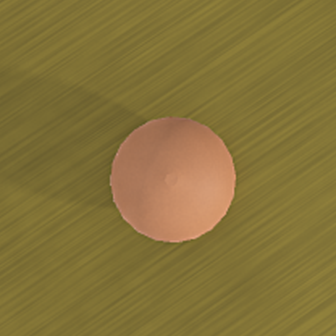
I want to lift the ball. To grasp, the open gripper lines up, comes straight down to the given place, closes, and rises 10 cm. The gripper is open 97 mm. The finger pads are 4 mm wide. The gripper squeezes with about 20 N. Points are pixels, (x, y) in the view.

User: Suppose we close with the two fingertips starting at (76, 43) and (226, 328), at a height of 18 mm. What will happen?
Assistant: It's held firmly, and lifts cleanly.
